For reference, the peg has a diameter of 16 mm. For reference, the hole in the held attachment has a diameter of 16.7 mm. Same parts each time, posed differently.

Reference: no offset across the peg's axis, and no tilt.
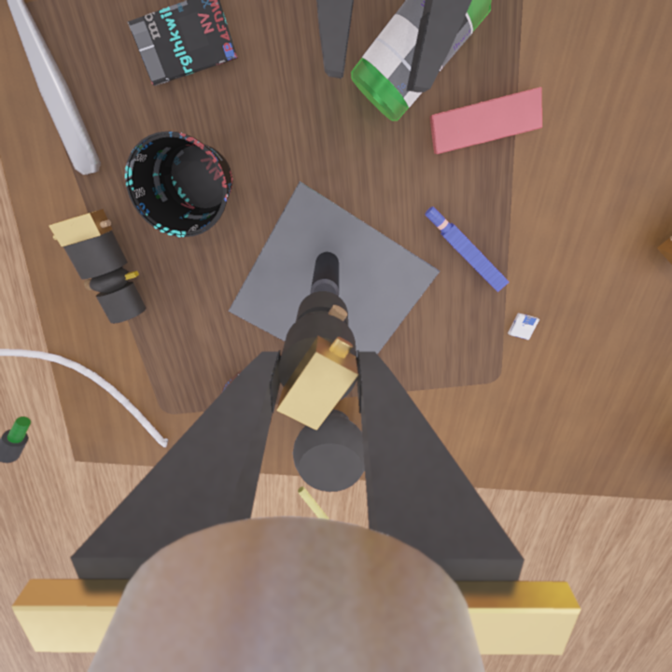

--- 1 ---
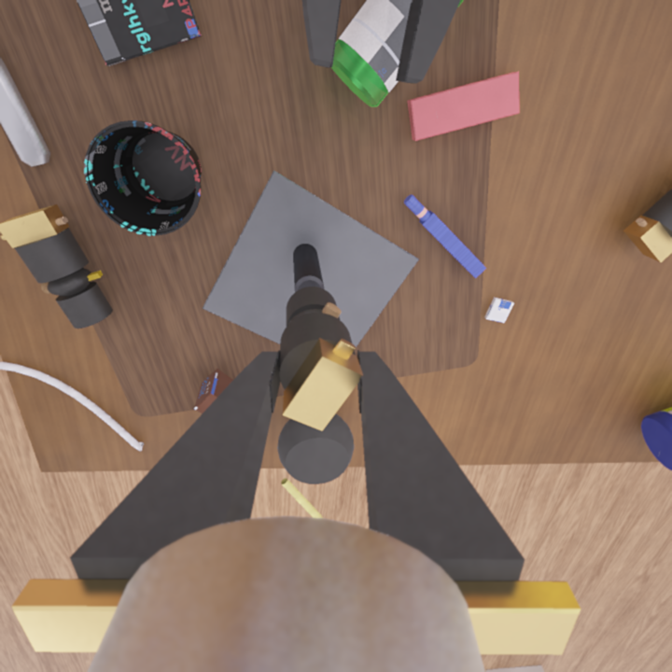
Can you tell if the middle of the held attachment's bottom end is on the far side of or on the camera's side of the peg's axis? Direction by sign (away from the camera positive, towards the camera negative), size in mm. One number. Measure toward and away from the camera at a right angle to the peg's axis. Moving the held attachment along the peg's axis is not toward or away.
0.0
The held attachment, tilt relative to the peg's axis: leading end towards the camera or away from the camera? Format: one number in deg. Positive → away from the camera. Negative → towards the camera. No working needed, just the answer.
0
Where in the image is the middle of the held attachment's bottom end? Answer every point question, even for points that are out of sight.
[311, 309]
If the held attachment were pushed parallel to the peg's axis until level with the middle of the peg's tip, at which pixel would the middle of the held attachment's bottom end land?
[309, 291]
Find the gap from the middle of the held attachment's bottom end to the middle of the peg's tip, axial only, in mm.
22.7

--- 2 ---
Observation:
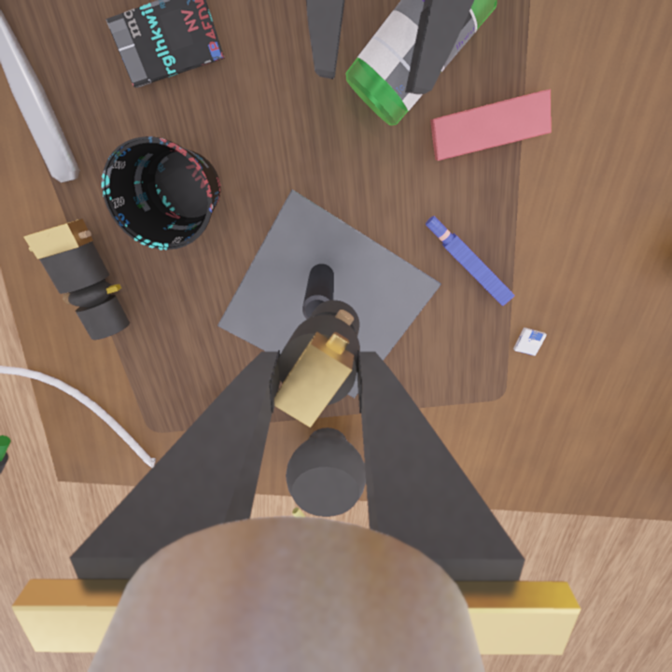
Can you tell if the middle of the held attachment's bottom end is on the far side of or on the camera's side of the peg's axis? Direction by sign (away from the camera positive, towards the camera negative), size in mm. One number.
2.2
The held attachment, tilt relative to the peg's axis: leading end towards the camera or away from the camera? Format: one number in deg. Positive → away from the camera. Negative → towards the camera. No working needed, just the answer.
5
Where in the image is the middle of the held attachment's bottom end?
[334, 323]
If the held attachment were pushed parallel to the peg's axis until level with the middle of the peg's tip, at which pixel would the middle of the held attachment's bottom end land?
[334, 316]
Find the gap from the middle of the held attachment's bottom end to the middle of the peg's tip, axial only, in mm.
9.6
